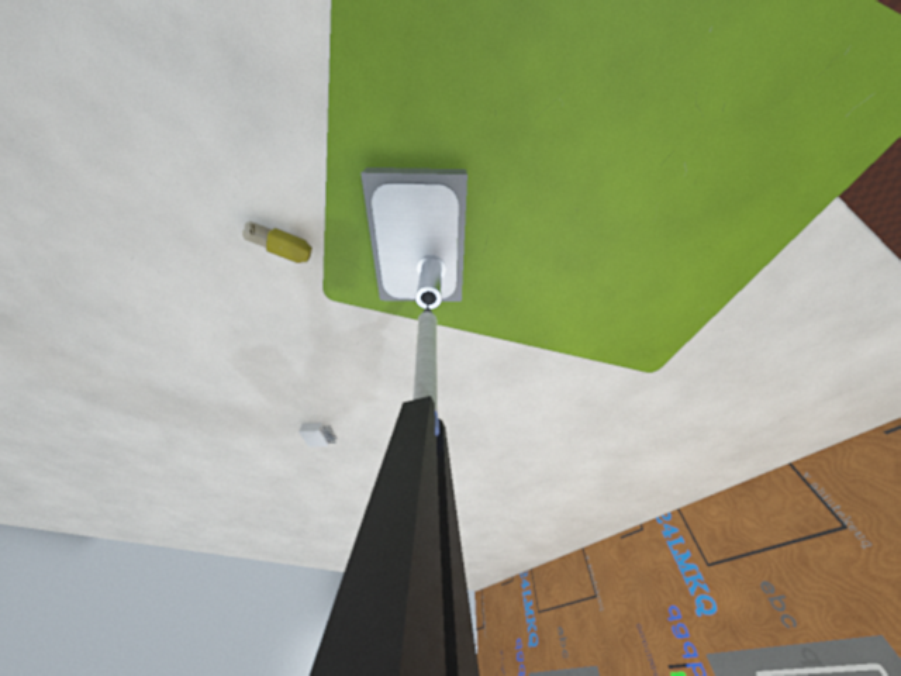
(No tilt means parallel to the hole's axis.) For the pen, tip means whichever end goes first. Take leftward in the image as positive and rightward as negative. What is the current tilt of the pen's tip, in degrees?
2.2°

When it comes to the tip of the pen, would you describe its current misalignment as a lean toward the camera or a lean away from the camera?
Away

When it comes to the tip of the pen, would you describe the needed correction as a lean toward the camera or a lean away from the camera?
Toward
